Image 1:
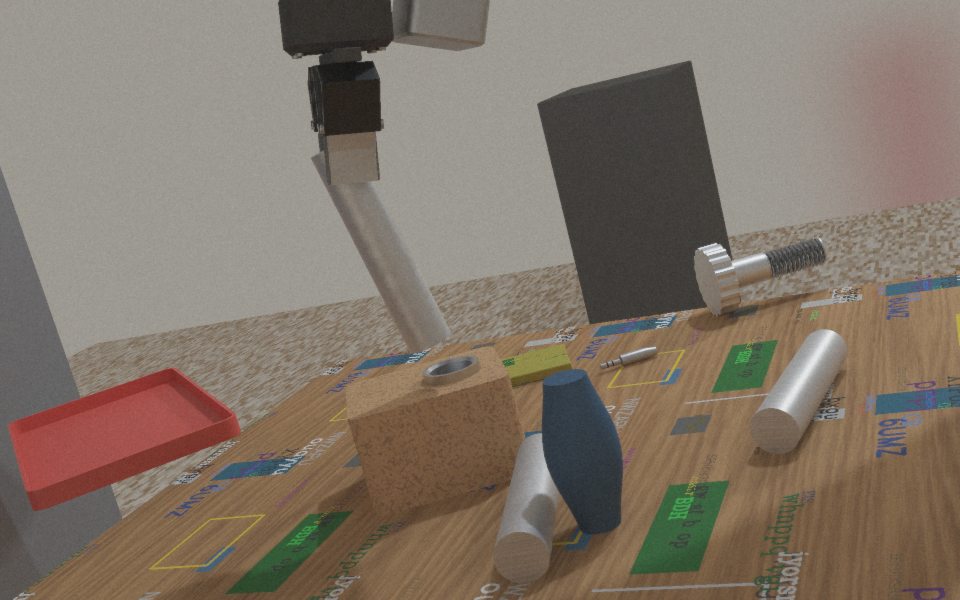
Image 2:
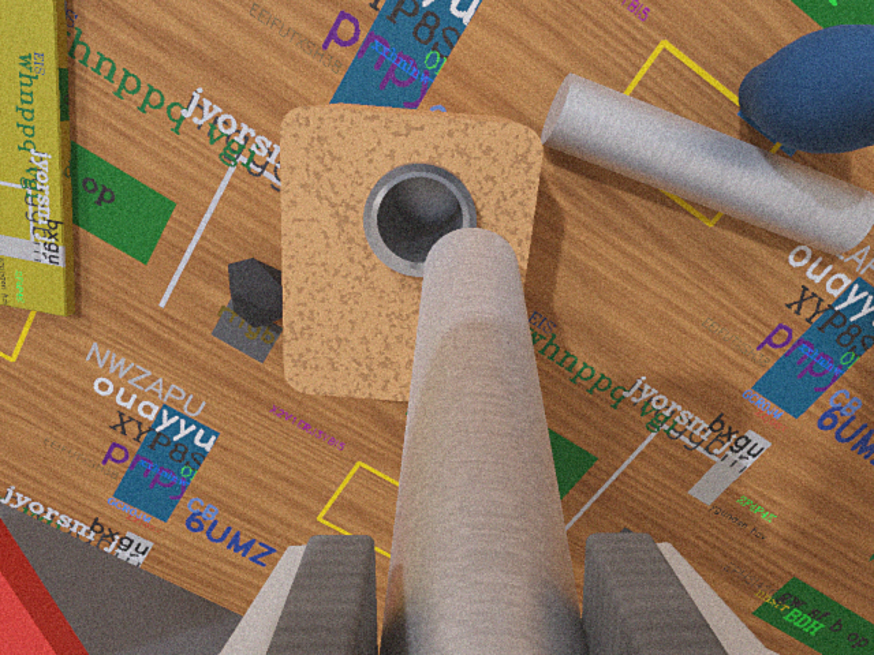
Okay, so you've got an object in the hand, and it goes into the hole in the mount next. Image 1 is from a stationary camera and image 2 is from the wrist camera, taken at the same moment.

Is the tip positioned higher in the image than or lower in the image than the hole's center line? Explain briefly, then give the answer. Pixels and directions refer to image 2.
Tip at (471, 271), hole at (419, 222)
Gap along the axis ≈ 18.5 mm
Pushed straight in, it lands at (468, 252)
Its miss has a component of 30.2 px toward the bottom of the picture
Scale that way ≈ 3.65 px/mm
Offset = 30.2 / 3.65 = 8.3 mm
=> Lower

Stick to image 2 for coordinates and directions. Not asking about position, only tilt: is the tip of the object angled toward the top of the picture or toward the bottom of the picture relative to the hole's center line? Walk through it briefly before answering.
Tip at (471, 271)
50 mm back along its center line: (475, 405)
If it were straight, that would be at (483, 356)
The difference has a component of 51.5 px toward the bottom of the picture
At about 5.31 px/mm, that's 51.5 / 5.31 = 9.7 mm
Its tail end leans asin(9.7 / 50) = 11° that way, so its tip points toward the top of the picture
=> Up

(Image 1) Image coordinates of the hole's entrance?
(450, 366)

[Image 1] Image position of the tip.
(430, 342)

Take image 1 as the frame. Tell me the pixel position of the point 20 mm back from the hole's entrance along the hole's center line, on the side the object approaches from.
(440, 329)

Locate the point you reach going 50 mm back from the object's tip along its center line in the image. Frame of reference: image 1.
(385, 254)

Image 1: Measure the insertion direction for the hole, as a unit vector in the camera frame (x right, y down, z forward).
[0.25, 0.95, 0.21]

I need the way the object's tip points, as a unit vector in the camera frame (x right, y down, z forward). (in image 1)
[0.43, 0.88, 0.22]

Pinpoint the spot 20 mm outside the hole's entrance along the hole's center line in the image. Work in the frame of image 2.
(416, 239)

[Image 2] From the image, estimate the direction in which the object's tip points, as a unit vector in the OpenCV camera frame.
[0.04, -0.54, 0.84]

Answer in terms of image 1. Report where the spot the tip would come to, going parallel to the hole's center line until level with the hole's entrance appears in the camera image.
(439, 376)
